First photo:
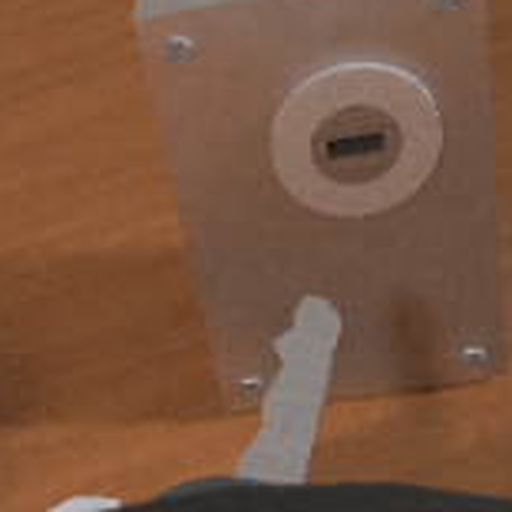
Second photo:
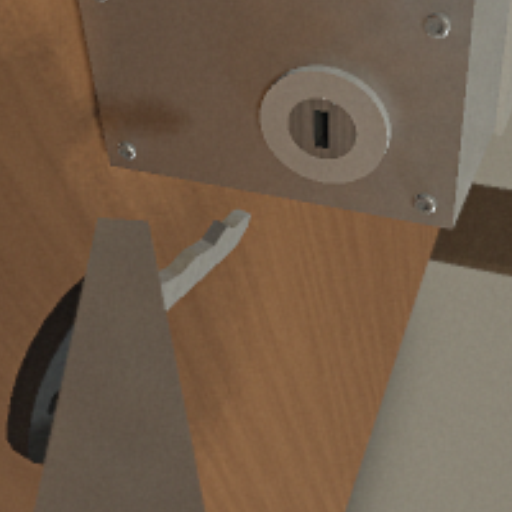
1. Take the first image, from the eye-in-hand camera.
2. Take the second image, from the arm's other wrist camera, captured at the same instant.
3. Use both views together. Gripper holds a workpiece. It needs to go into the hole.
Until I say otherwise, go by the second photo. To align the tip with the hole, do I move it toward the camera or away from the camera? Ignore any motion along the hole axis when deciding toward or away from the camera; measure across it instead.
Away
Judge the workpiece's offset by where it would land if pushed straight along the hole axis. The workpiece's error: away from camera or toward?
Toward the camera.
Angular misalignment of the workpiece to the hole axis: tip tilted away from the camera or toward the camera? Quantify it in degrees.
10 degrees away
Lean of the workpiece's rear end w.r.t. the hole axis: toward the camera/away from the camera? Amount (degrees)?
10 degrees toward
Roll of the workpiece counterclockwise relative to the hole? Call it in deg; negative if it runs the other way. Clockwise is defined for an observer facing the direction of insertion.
-14
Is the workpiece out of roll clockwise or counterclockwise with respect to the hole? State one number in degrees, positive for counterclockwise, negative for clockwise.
-14
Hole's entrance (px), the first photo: [356, 145]
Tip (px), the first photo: [314, 303]
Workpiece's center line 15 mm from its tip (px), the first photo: [293, 385]
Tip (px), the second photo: [243, 217]
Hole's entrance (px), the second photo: [321, 129]
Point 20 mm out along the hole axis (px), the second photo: [284, 191]
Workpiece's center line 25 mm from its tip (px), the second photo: [165, 287]
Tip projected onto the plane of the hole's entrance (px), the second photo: [322, 92]
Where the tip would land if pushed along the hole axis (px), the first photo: [301, 153]
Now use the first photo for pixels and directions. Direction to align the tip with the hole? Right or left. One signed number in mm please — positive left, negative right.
-8.2
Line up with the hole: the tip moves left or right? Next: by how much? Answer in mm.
8.2 mm right
